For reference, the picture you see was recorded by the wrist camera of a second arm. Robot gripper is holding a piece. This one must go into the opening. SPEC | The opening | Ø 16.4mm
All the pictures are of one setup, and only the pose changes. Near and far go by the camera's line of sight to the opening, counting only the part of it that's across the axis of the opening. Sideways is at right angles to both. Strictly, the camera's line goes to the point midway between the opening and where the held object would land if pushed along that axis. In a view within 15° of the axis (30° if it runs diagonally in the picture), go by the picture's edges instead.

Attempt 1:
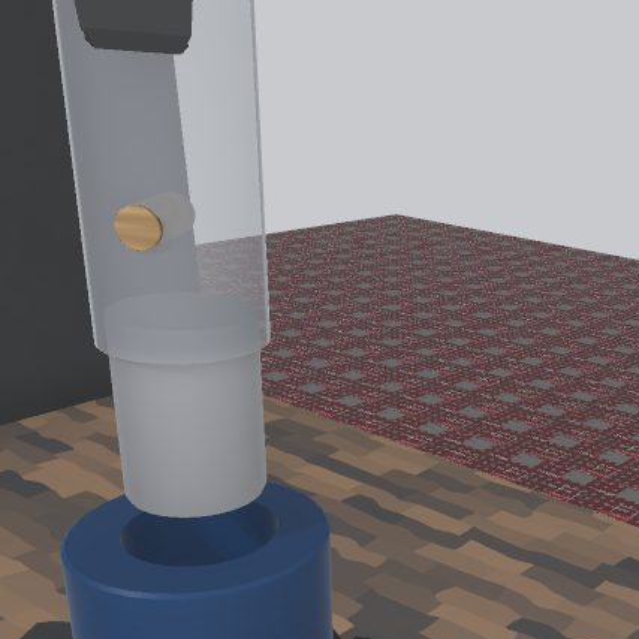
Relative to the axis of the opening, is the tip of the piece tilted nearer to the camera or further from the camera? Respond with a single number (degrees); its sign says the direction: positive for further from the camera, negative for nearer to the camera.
0

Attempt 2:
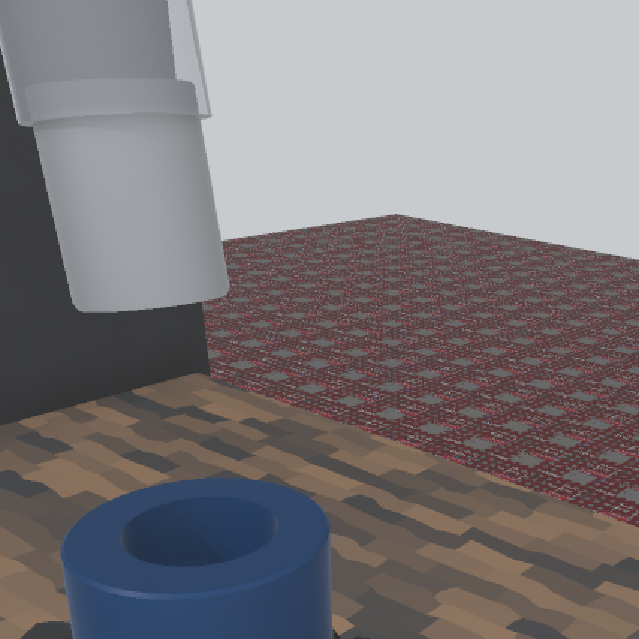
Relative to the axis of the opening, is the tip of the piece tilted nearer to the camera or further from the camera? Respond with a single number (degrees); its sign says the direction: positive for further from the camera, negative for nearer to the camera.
-9
